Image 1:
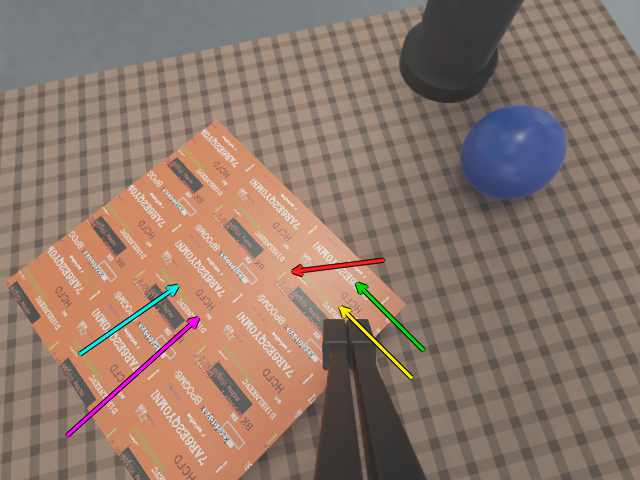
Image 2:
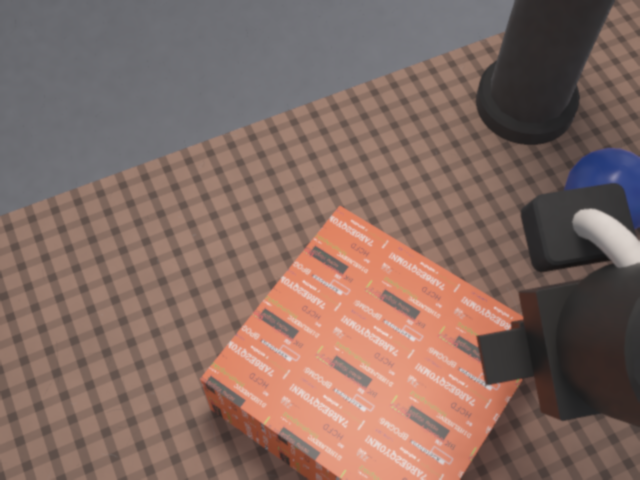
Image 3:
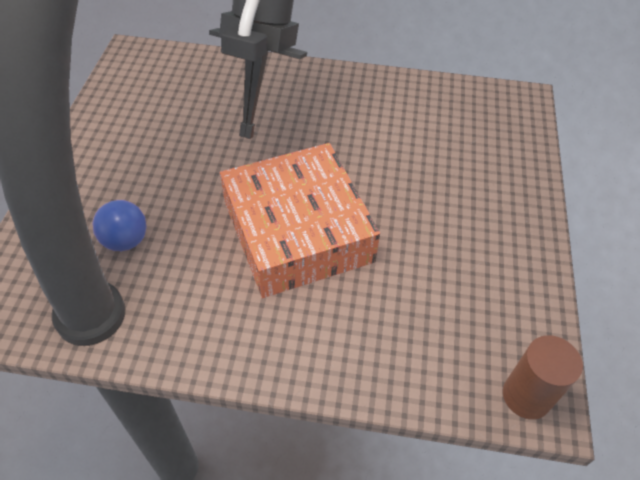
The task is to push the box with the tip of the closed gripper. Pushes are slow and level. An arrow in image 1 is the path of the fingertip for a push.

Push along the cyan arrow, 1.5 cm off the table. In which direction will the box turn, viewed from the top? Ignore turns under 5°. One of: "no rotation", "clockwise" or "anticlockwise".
clockwise
